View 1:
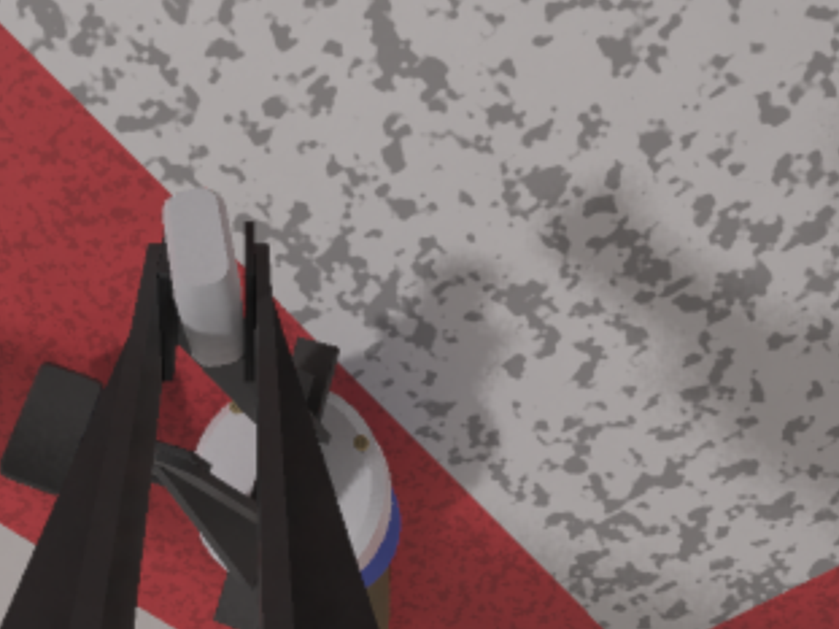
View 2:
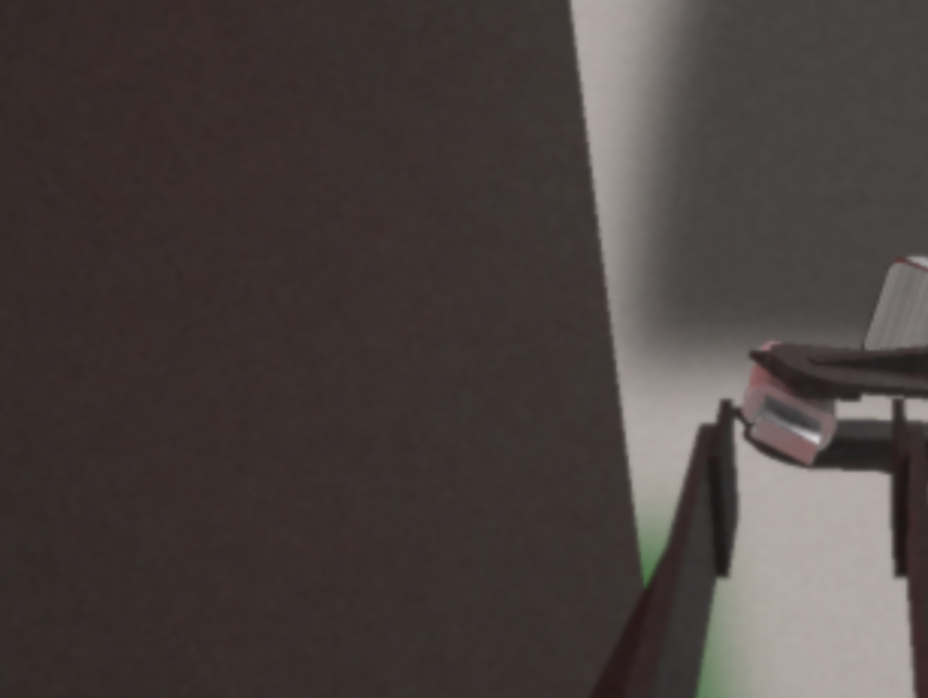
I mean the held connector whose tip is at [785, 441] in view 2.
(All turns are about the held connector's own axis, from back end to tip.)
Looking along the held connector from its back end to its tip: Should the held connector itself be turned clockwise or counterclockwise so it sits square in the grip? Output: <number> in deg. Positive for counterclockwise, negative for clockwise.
-10
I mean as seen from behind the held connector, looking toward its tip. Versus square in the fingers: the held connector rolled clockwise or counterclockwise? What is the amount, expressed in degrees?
counterclockwise, 10°
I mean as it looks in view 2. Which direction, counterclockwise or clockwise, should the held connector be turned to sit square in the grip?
counterclockwise
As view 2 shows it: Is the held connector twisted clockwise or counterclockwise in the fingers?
clockwise
